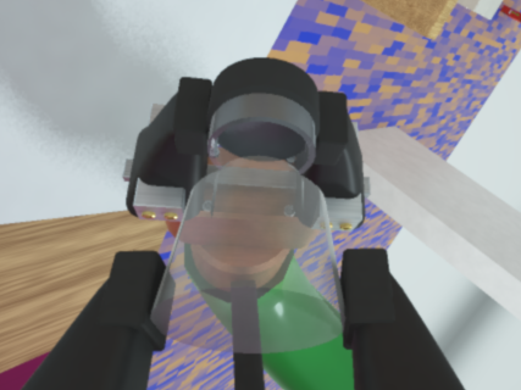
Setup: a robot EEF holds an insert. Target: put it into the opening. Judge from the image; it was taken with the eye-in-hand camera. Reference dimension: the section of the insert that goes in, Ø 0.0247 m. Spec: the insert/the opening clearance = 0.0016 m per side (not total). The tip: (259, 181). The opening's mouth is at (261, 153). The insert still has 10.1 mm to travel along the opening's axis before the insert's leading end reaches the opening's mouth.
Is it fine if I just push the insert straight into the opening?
Yes. It's lined up and straight, so slide it straight in.
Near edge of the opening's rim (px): (263, 121)
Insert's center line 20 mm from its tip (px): (255, 246)
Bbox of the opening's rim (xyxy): [213, 121, 309, 180]
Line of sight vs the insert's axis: 55 degrees
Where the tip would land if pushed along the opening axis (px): (261, 153)
